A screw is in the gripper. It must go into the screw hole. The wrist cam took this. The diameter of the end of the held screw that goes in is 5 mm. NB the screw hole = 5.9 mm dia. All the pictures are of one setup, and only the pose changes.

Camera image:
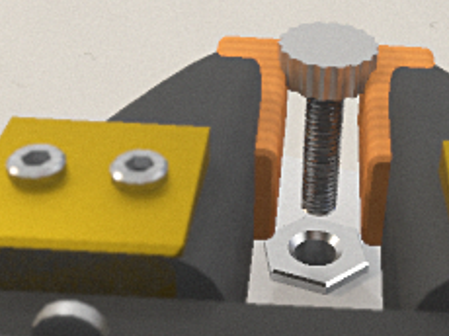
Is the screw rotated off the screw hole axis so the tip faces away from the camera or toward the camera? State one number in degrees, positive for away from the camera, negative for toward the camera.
0
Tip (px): (318, 206)
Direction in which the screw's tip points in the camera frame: [-0.06, 0.83, 0.56]
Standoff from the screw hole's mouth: 7.2 mm

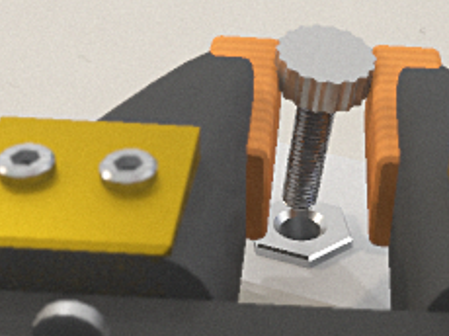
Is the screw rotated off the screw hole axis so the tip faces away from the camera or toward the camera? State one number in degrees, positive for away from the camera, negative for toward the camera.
9
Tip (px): (299, 199)
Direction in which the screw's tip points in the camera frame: [-0.16, 0.74, 0.65]
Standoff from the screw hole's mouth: 5.3 mm

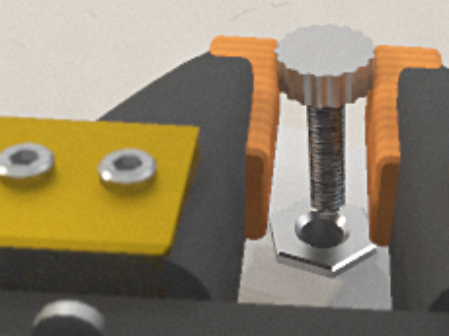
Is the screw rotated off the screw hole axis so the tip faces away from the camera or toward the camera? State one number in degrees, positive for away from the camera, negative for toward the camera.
0
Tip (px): (327, 203)
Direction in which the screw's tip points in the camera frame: [0.01, 0.78, 0.62]
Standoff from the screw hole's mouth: 3.0 mm

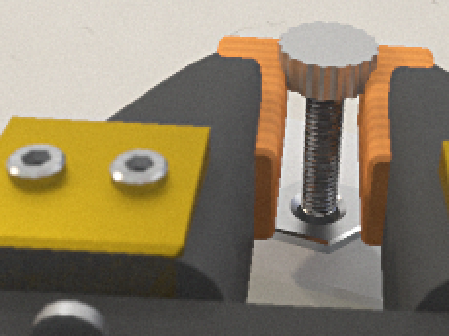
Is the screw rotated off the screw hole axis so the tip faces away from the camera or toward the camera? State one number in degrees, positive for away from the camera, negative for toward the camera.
0
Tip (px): (318, 206)
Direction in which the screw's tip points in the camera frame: [-0.06, 0.83, 0.56]
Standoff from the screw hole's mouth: 0.1 mm

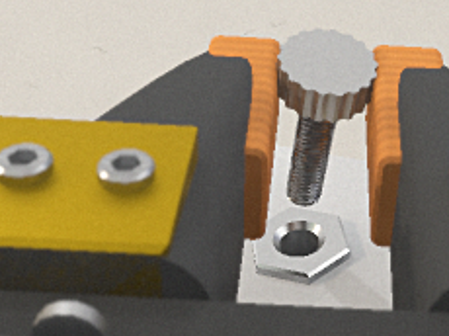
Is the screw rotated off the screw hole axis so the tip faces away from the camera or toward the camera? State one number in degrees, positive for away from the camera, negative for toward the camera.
10
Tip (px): (303, 193)
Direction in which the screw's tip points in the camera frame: [-0.15, 0.68, 0.72]
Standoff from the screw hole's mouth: 8.9 mm

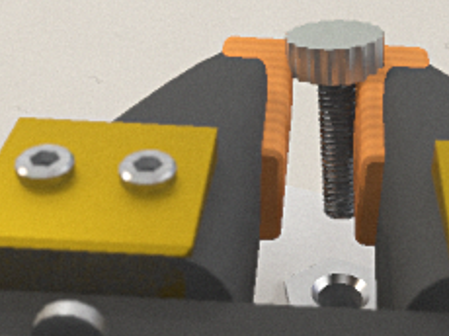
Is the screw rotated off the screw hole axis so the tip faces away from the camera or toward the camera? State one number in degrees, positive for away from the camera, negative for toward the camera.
-8
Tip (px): (342, 211)
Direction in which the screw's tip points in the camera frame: [0.04, 0.90, 0.43]
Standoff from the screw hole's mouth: 7.6 mm

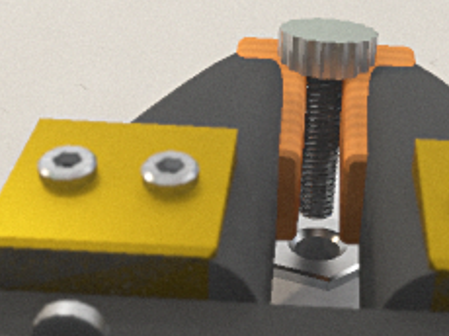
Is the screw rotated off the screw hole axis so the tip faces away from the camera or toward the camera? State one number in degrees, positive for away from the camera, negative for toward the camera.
-6
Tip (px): (314, 211)
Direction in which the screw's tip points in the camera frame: [-0.08, 0.92, 0.38]
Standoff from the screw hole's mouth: 2.5 mm

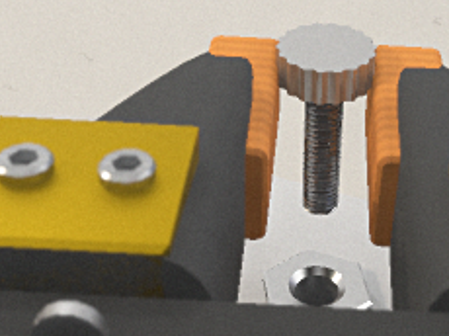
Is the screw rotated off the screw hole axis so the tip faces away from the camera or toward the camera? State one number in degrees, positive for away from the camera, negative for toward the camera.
0
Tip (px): (320, 204)
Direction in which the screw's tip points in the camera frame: [-0.04, 0.80, 0.60]
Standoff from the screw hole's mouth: 8.0 mm
